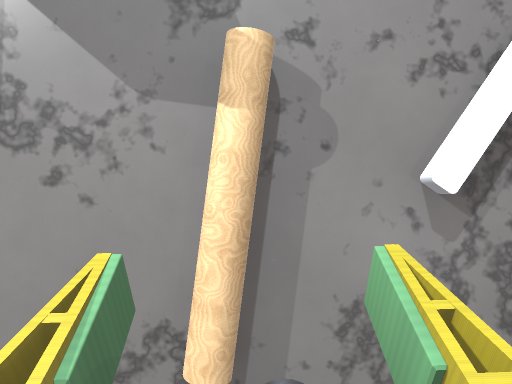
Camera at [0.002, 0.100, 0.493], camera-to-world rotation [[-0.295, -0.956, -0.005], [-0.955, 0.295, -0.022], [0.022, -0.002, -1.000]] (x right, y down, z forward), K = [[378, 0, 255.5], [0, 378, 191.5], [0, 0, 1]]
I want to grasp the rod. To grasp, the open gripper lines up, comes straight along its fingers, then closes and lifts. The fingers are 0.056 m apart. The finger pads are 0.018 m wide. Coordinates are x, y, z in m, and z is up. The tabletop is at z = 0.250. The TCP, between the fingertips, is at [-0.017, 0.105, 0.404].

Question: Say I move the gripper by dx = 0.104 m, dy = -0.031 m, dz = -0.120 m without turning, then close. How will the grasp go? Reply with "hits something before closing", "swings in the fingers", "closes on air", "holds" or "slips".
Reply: closes on air

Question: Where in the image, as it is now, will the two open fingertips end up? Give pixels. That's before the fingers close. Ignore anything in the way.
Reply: [195, 33] and [296, 31]

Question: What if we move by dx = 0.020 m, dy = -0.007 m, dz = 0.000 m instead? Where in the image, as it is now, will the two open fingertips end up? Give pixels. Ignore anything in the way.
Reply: [132, 191] and [370, 185]

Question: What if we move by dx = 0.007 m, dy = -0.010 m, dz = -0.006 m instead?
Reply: [168, 238] and [391, 231]

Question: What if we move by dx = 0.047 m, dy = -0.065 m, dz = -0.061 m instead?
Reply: [300, 83] and [440, 80]

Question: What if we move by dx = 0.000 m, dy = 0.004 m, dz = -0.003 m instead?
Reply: [118, 284] and [350, 277]
